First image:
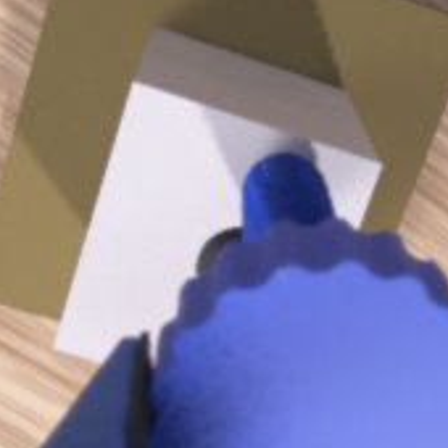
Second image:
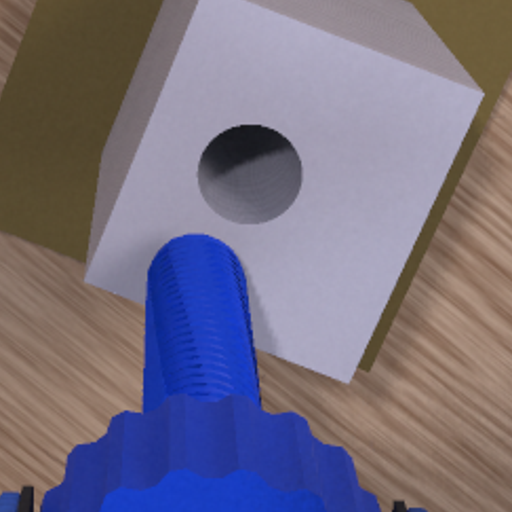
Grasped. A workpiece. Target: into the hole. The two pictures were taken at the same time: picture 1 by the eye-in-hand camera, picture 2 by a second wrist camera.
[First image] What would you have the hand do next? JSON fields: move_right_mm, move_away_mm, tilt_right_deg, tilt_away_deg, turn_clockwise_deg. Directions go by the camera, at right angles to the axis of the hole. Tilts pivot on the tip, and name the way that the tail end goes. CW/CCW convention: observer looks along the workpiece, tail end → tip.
{"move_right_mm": -9.5, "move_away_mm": 15.4, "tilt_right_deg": 0, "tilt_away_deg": 0, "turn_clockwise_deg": 0}
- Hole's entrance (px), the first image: (240, 269)
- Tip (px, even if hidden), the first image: (284, 193)
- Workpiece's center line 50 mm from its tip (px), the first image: (301, 287)
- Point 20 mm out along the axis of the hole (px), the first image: (242, 307)
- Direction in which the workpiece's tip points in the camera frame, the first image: [-0.05, -0.36, 0.93]
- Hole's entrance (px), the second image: (249, 174)
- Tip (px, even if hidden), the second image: (195, 278)
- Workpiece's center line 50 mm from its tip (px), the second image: (203, 425)
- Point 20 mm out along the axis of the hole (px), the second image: (257, 216)
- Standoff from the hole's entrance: 5.1 mm
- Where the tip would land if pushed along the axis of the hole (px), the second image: (195, 266)
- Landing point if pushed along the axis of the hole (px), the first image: (282, 185)

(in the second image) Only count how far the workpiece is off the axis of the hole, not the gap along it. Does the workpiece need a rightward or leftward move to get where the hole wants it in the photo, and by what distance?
Rightward, 10.4 mm

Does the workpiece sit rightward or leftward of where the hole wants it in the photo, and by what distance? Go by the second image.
Leftward, 10.4 mm
